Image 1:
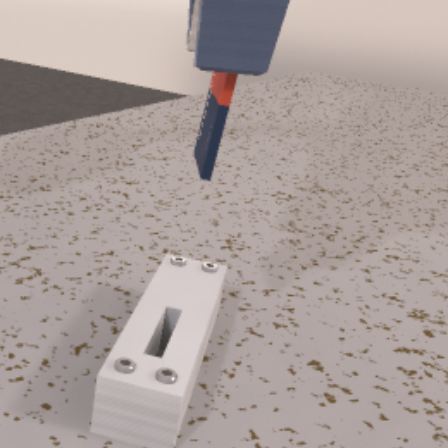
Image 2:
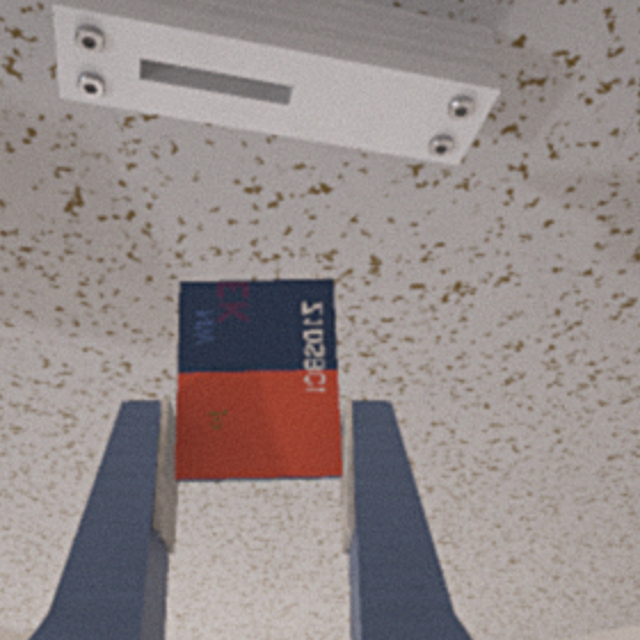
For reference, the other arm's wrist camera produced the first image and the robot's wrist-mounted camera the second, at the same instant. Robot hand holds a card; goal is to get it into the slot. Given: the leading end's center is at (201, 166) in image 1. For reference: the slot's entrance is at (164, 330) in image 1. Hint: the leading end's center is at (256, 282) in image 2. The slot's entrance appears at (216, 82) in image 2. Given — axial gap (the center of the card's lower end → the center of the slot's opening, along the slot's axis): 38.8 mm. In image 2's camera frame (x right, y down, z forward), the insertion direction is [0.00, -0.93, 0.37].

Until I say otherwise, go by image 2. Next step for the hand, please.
Tilt the card's rear end 4° to the near side, pivoting on its leading end. Twist it 12° clockwise, as seen from its rear end. Move the card 8 mm left and 2 mm to the near side. Then slide it straight in.
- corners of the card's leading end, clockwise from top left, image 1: (193, 153), (202, 154), (210, 181), (200, 179)
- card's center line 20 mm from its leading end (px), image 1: (224, 75)
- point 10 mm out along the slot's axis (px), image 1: (170, 293)
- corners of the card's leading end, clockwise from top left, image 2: (179, 280), (334, 277), (333, 284), (181, 287)
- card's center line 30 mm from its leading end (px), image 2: (259, 465)
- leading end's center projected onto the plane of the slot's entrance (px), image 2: (260, 95)
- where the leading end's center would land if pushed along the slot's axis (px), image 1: (174, 317)
